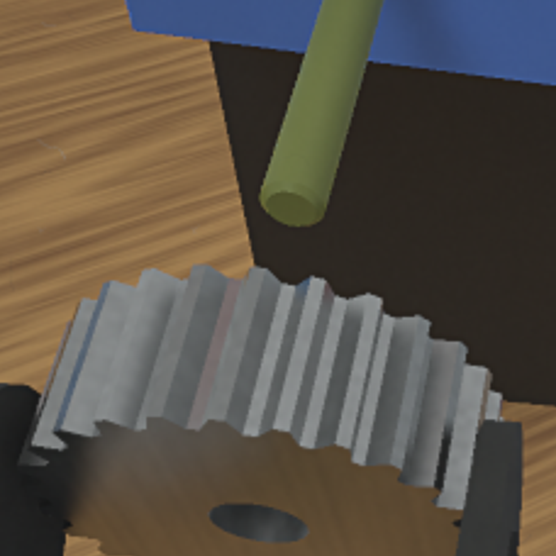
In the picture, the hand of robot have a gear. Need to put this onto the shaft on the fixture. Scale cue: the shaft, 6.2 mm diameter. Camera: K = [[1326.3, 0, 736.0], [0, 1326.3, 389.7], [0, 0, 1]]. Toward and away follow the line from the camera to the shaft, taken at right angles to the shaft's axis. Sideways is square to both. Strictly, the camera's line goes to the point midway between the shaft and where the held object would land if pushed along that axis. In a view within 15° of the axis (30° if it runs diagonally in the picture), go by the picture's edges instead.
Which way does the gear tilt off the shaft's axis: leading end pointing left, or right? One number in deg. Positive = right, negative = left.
-1
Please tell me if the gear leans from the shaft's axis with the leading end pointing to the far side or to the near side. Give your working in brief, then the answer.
If it were straight, the gear would be seen about 56° from end-on
It's seen about 63° from end-on
Its tail end leans 63 - 56 = 7° to the far side, so its leading end points to the near side
Answer: Near side
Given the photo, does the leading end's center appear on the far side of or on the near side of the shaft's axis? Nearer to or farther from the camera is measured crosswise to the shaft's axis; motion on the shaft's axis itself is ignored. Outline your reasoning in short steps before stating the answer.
Leading end at (293, 385), shaft at (291, 209)
Gap along the axis ≈ 28.2 mm
Pushed straight on, it lands at (359, 138)
Its miss has a component of 87.6 px to the near side
Scale that way ≈ 7.24 px/mm
Offset = 87.6 / 7.24 = 12.1 mm
Answer: Near side
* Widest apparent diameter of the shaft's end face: 52 px
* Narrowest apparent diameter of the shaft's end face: 32 px
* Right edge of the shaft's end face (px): (315, 216)
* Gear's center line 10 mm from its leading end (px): (264, 501)
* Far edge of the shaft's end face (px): (286, 224)
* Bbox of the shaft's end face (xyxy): [265, 191, 316, 226]
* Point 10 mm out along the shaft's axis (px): (267, 287)
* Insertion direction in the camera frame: [0.02, -0.80, 0.60]
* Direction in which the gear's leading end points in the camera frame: [0.05, -0.87, 0.50]
